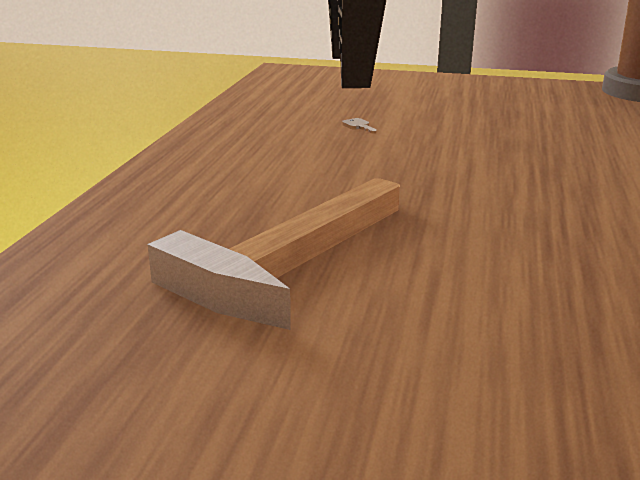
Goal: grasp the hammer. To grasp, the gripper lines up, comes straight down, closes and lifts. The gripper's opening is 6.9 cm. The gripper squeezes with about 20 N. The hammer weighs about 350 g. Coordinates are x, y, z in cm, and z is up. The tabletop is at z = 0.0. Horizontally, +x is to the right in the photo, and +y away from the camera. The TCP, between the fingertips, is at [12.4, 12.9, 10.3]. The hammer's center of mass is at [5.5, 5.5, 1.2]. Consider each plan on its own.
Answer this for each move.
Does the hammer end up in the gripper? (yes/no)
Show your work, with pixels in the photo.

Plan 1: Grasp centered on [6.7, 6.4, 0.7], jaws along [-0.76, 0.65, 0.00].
Open fingertips: [206, 250] and [294, 289]
Their height above the table: 0.7 cm
Way in: clear.
The fingers overlap it by 1.0 cm from their tips.
Width at the pads: 2.1 cm
Once gripped, the pads press on it head-on.
Weight: about 350 g
Center of mass: [224, 270], 1.5 cm horizontally from the middle of where it's gripped
The pads can hold that.
Answer: yes

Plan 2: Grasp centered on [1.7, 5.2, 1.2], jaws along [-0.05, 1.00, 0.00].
Open fingertips: [160, 243] and [140, 304]
Their height above the table: 1.2 cm
Way in: clear.
The fingers overlap it by 1.1 cm from their tips.
They meet a corner or a slope.
That's too steep for friction to hold.
Answer: no
